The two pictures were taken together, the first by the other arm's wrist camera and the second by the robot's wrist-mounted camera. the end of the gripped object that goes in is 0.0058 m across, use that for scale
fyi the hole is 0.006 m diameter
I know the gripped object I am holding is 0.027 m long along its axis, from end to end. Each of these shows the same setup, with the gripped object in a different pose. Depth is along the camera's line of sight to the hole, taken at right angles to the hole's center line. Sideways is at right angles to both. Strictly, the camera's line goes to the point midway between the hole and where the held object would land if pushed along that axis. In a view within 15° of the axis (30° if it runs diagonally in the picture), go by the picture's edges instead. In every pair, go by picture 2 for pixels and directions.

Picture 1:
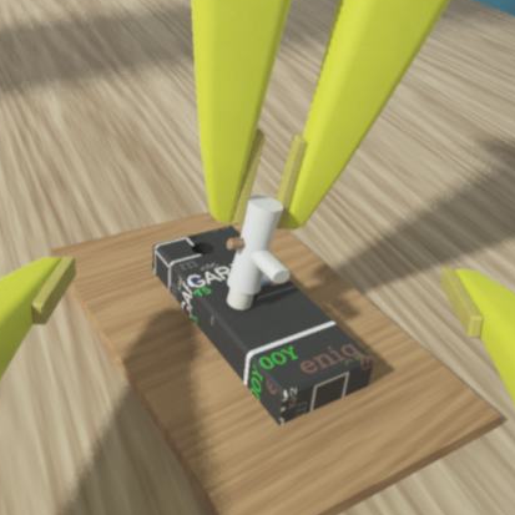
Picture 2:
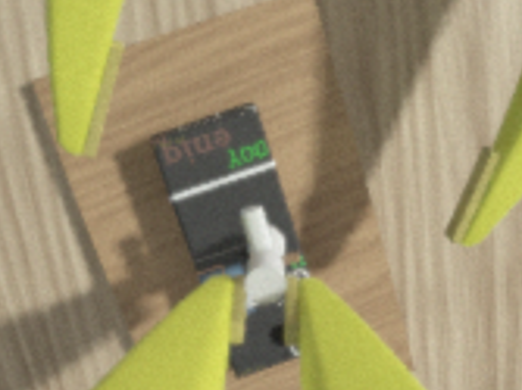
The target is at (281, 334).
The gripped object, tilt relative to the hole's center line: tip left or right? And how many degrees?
Right, 11°
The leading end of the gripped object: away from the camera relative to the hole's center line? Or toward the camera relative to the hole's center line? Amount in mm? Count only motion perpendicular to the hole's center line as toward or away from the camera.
Toward, 24.5 mm

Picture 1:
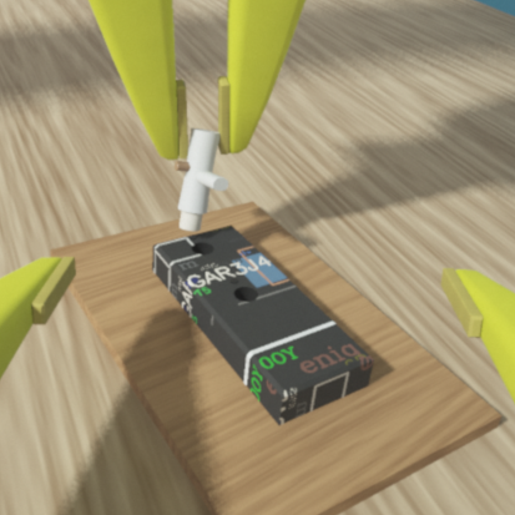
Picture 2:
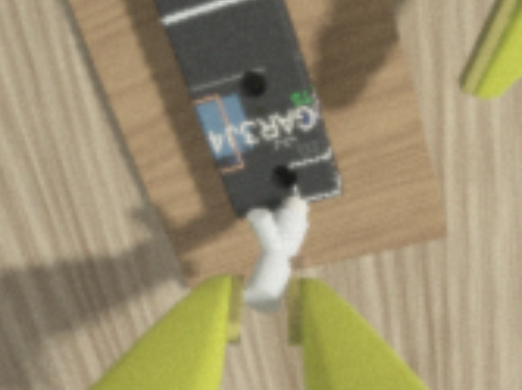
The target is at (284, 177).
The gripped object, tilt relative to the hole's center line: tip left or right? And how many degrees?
Right, 8°
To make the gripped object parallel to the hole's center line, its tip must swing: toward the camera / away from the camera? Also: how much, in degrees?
Away, 20°
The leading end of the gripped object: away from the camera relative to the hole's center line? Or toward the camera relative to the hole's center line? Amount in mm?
Away, 4.8 mm

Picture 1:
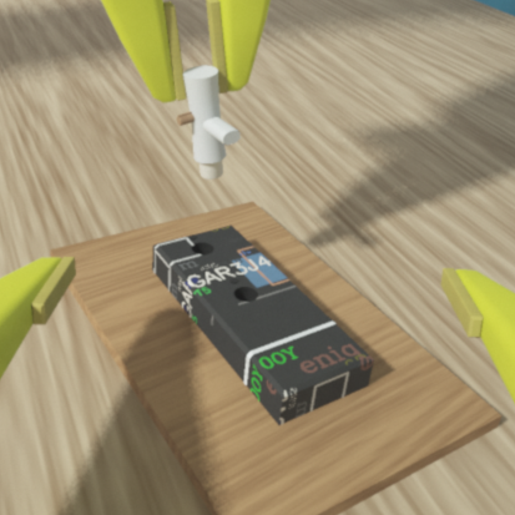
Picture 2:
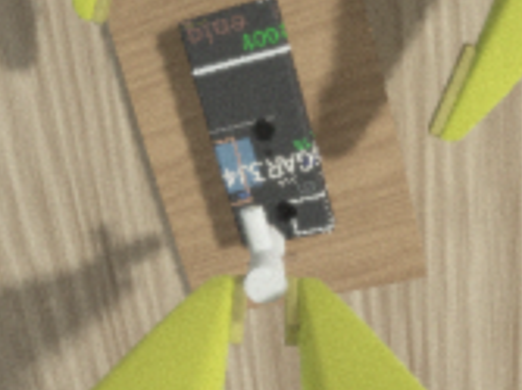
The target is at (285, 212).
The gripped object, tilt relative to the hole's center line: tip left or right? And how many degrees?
Left, 8°
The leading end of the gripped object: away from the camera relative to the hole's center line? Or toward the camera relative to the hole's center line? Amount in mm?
Toward, 1.3 mm

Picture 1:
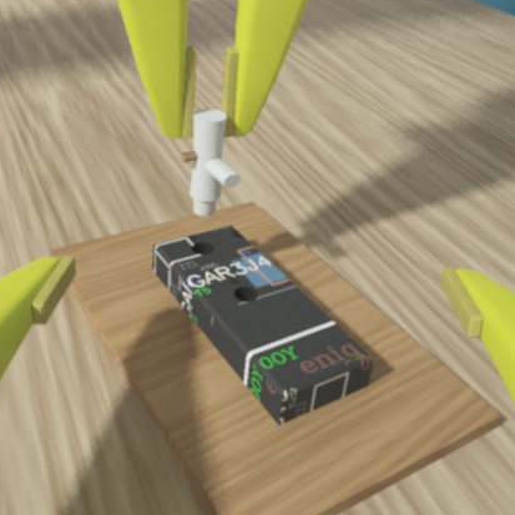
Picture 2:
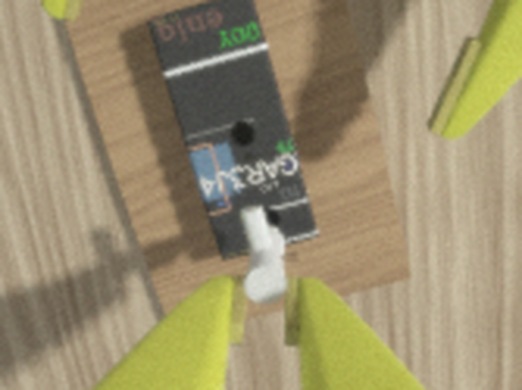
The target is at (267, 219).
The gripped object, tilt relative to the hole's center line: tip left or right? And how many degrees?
0°
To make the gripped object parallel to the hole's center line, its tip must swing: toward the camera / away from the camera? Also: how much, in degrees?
0°
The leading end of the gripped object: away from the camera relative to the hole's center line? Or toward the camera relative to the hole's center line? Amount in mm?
0.0 mm
